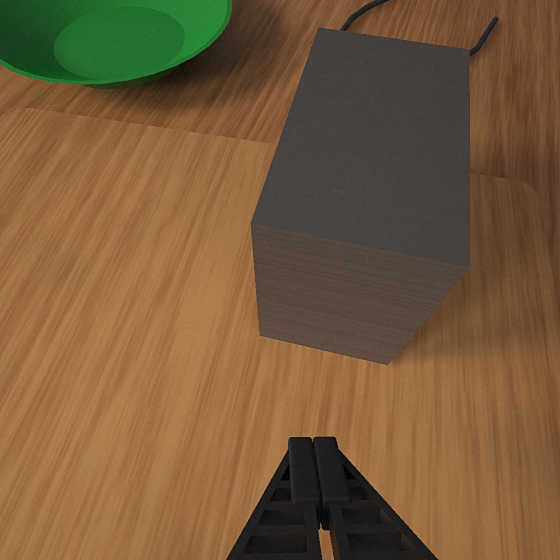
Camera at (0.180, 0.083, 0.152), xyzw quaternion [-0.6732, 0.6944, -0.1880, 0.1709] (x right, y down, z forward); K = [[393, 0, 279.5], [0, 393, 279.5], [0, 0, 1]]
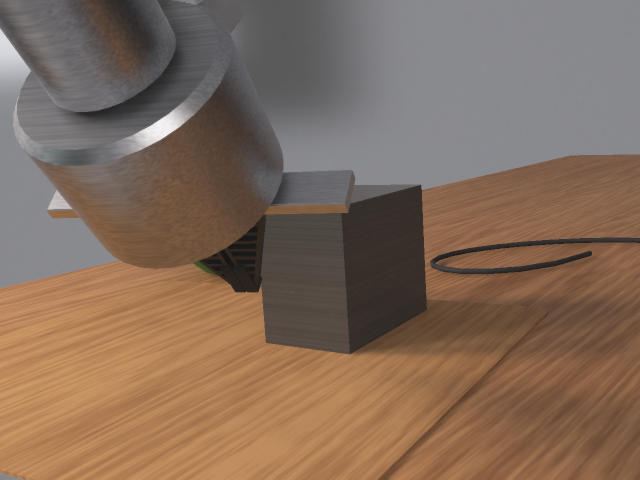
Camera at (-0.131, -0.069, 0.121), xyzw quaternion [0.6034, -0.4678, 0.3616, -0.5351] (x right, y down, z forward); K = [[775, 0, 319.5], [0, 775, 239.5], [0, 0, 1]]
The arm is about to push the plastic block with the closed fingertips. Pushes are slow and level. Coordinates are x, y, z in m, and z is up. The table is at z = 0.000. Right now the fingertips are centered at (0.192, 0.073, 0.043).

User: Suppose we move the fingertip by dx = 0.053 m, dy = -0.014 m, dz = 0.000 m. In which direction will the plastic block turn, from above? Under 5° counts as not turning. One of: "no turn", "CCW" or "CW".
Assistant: no turn

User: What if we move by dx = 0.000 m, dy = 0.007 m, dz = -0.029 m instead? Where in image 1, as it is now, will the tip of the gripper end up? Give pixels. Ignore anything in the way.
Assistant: (281, 461)

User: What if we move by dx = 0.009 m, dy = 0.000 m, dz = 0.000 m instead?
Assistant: (309, 415)

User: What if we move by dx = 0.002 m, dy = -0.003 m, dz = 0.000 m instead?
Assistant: (324, 442)

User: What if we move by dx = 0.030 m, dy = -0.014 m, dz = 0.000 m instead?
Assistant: (350, 338)

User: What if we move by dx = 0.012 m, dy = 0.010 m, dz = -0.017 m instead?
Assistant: (271, 414)

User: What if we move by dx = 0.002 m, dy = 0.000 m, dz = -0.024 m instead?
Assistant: (304, 452)

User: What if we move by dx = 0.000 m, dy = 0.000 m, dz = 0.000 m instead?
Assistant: (311, 449)

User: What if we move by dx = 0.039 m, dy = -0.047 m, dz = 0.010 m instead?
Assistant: (469, 292)
